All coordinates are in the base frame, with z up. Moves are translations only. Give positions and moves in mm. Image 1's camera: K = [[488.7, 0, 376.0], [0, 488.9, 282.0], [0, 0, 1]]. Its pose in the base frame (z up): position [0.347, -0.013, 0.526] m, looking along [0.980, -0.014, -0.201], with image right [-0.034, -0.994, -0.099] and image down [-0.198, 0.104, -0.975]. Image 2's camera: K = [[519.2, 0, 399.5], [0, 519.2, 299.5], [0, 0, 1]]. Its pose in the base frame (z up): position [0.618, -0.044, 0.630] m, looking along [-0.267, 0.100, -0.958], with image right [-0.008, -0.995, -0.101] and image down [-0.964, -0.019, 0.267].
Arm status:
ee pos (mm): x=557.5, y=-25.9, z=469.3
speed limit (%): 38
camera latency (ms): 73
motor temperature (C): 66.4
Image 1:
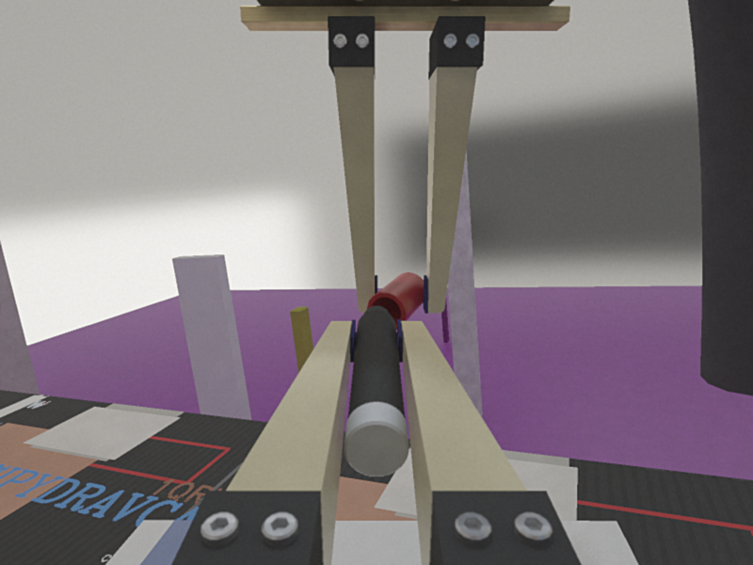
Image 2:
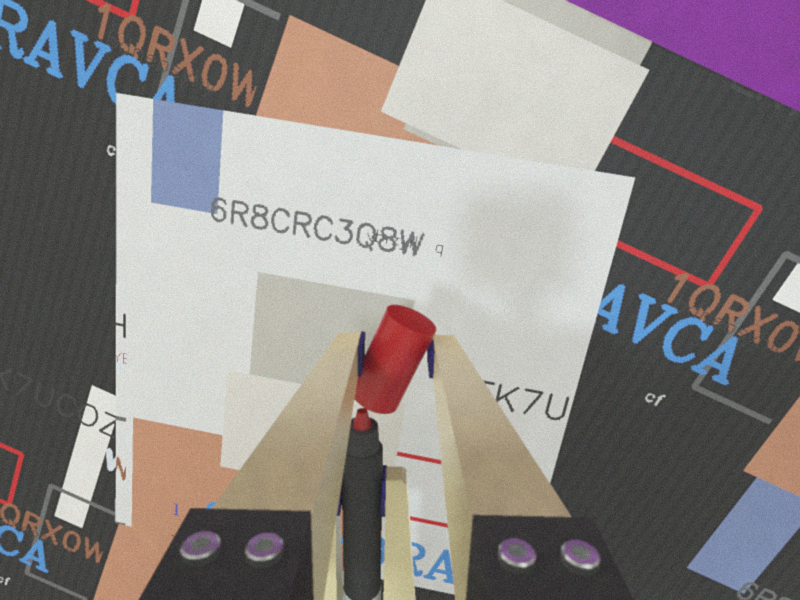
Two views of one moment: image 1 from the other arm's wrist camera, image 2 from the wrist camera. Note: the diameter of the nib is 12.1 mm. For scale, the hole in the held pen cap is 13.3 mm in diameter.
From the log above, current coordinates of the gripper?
x=557.5, y=-25.9, z=469.3
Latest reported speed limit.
38%
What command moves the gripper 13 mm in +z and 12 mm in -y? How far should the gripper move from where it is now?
x=0.0, y=-12.0, z=13.0
